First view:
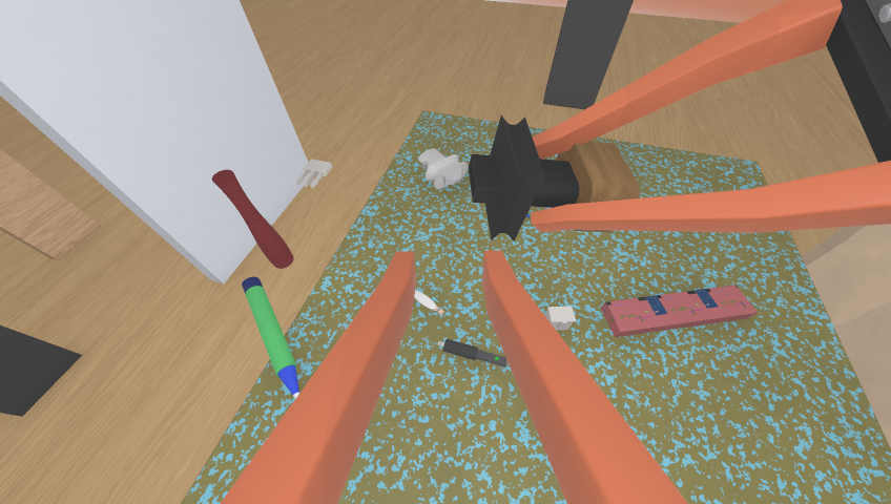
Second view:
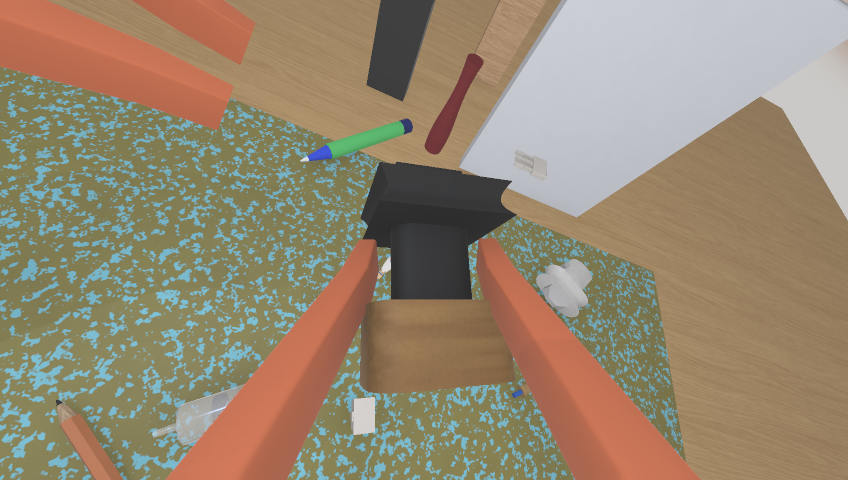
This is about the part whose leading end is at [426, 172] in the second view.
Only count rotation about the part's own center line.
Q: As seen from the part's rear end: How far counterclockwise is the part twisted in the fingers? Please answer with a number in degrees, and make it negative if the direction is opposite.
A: -19
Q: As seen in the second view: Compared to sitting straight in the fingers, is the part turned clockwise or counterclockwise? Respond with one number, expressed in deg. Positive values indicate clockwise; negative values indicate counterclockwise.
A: 19
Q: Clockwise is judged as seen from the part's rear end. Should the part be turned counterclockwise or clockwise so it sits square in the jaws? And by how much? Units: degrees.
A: 19° counterclockwise
